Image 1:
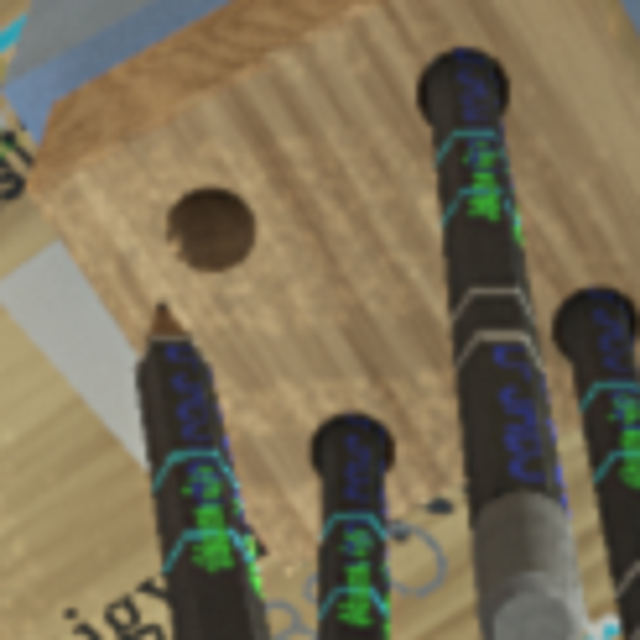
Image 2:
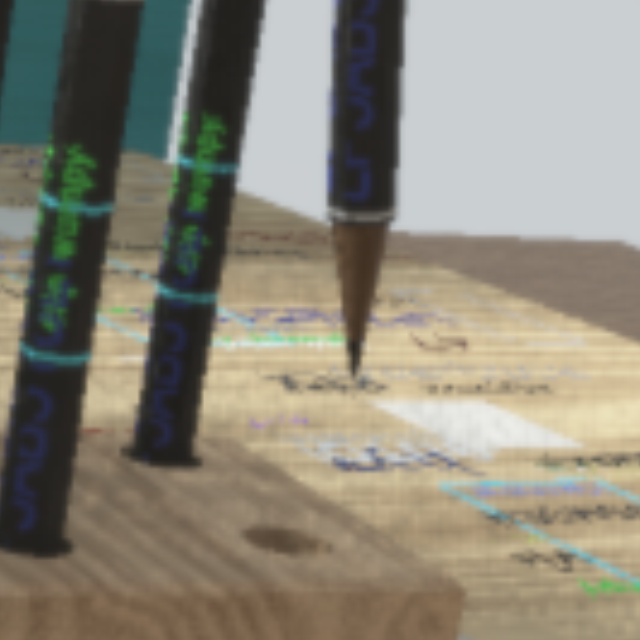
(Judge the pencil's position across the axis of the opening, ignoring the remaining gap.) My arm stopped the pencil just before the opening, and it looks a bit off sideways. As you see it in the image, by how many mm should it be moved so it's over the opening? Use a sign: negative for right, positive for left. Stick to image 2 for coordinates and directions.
+4 mm
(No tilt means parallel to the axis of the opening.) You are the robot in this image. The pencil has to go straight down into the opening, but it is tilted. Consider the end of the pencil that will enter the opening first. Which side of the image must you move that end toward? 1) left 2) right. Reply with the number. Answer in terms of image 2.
1
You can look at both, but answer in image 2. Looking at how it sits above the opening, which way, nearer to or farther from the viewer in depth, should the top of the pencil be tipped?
Away from the viewer
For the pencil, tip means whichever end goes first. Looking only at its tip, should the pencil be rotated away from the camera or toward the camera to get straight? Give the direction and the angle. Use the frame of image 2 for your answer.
Toward the camera, 5°
